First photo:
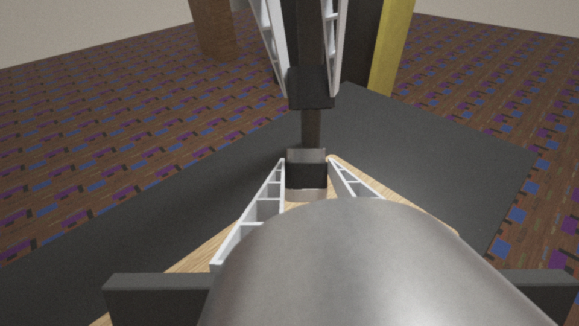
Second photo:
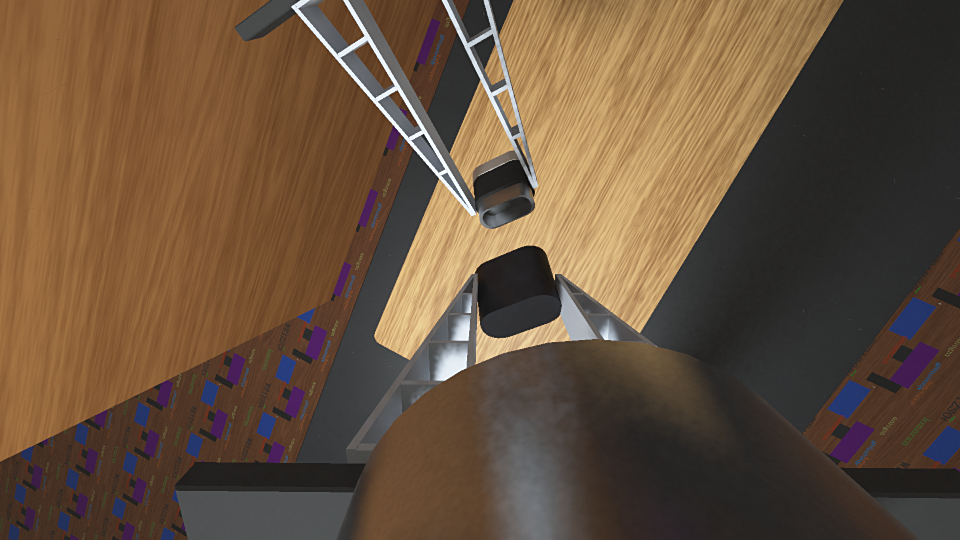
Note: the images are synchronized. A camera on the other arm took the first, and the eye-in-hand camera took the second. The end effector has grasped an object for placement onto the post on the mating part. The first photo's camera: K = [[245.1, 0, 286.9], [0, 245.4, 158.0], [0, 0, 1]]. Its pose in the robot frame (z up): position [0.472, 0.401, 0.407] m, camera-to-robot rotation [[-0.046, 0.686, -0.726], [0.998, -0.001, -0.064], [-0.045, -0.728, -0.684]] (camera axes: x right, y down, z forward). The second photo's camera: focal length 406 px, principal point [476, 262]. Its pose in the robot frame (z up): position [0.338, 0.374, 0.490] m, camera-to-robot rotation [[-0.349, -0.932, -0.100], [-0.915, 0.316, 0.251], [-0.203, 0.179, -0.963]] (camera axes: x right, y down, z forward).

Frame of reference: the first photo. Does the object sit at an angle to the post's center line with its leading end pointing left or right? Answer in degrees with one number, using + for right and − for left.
+2
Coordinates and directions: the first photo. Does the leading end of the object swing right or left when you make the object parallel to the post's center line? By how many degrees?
2 deg left
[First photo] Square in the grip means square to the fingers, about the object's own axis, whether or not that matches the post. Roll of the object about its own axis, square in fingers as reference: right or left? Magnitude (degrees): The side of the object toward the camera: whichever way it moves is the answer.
26 deg right
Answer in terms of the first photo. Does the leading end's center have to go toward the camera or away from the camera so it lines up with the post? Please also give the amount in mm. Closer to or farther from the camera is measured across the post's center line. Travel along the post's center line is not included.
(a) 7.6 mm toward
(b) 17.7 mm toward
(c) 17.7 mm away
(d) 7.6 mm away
a
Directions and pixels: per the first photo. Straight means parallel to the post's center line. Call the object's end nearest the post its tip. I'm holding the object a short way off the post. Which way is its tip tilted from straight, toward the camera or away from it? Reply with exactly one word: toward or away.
away
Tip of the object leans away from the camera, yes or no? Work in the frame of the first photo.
Yes
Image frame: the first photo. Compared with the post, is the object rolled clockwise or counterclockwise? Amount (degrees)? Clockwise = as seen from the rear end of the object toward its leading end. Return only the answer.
1 deg clockwise
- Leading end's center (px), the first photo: [311, 109]
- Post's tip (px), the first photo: [306, 148]
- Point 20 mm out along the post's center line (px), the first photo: [306, 120]
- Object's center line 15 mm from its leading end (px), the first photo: [310, 88]
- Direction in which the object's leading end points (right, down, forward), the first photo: [0.05, 0.99, 0.12]
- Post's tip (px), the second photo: [507, 212]
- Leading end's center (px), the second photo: [510, 267]
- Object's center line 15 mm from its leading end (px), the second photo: [515, 291]
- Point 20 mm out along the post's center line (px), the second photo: [511, 239]
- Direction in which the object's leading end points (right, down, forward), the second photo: [-0.08, -0.68, 0.73]
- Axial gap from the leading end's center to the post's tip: 29.2 mm
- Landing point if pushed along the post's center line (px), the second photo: [504, 225]
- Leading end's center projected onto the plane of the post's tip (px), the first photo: [311, 148]
